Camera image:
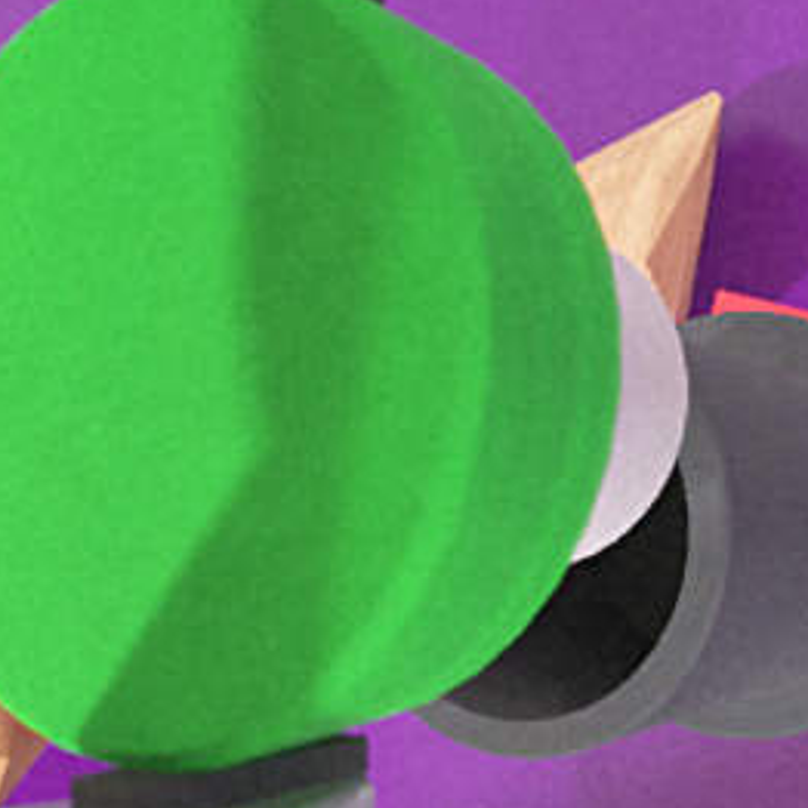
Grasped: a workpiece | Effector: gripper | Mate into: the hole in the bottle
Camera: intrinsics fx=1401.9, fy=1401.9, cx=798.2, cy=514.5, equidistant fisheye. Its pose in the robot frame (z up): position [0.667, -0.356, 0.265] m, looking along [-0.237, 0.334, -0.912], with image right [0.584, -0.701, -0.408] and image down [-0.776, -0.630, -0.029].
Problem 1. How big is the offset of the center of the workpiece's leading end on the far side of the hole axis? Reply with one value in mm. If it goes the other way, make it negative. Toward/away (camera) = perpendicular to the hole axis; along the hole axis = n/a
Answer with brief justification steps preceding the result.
Tip at [525, 396], hole at [511, 529]
Gap along the axis ≈ 0.9 mm
Pushed straight in, it lands at [531, 397]
Its miss has a component of 11.2 px toward the camera
Scale that way ≈ 12.33 px/mm
Offset = 11.2 / 12.33 = 0.9 mm
Answer: -0.9

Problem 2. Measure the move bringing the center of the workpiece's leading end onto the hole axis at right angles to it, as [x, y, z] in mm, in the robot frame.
[-8.2, -4.6, -0.1]

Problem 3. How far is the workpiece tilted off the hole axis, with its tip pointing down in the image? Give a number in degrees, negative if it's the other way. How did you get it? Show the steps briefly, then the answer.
Tip at [525, 396]
30 mm back along its center line: [270, 368]
If it were straight, that would be at [243, 353]
The difference has a component of 14.0 px down in the image
At about 19.7 px/mm, that's 14.0 / 19.7 = 0.7 mm
Its tail end leans asin(0.7 / 30) = 1° that way, so its tip points up in the image
Answer: -1

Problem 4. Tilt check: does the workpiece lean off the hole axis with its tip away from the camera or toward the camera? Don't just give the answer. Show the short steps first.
If it were straight, the workpiece would be seen about 30° from end-on
It's seen about 26° from end-on
Its tail end leans 30 - 26 = 4° toward the camera, so its tip points away from the camera
Answer: Away

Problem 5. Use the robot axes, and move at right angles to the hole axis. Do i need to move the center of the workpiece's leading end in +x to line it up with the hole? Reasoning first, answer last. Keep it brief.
Move down in the image ≈ 9.4 mm, along [-0.82, -0.57, -0.02]
Move away from the camera ≈ 0.9 mm, along [-0.57, 0.81, 0.11]
x: 9.4 × -0.82 + 0.9 × -0.57 = -8.2 mm
Answer: No

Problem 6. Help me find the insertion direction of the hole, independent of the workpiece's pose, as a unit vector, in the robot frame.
[-0.04, 0.10, -0.99]

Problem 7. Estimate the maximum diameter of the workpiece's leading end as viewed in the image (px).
342 px

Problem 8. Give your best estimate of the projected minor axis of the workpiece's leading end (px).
305 px

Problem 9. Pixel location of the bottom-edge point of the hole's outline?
[501, 720]

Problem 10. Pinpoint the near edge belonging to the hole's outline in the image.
[688, 545]

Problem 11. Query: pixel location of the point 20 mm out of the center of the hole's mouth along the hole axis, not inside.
[342, 533]

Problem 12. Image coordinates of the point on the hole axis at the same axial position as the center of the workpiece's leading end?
[504, 529]
